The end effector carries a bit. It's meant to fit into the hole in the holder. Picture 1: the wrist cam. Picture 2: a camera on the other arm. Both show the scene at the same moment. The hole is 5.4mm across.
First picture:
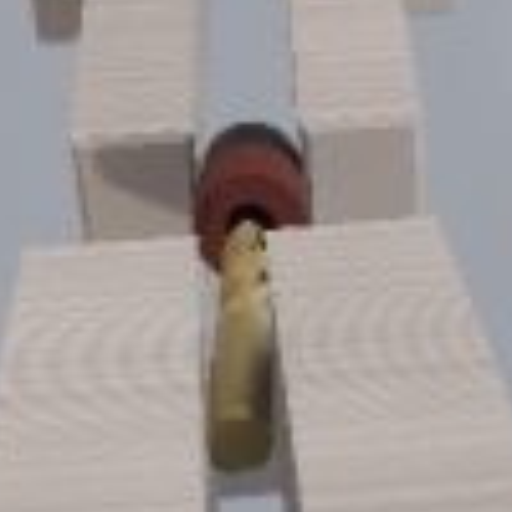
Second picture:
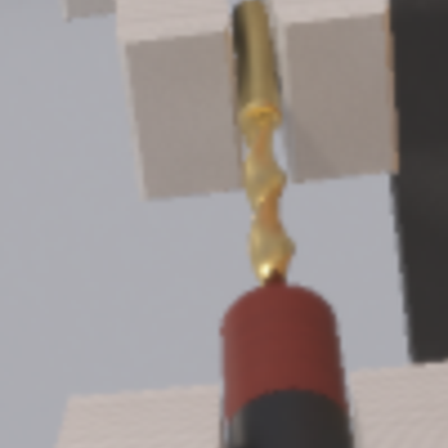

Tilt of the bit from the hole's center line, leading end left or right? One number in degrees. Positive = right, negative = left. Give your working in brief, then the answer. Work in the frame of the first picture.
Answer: Leading end at [248, 245]
50 mm back along its center line: [240, 412]
If it were straight, that would be at [243, 411]
The difference has a component of 3.2 px left
At about 13.75 px/mm, that's 3.2 / 13.75 = 0.2 mm
Its rear end leans asin(0.2 / 50) = 0° that way
=> 0
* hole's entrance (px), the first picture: [250, 229]
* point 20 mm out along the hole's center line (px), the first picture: [248, 280]
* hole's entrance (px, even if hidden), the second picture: [279, 329]
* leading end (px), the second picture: [276, 288]
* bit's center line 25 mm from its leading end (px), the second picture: [263, 150]
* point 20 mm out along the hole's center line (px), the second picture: [267, 210]
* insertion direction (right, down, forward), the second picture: [0.02, 0.57, -0.82]
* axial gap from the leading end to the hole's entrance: 6.5 mm
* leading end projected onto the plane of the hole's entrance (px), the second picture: [280, 329]
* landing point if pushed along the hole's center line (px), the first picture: [249, 229]
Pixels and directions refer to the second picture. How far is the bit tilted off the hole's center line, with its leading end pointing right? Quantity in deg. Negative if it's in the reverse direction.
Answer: 0
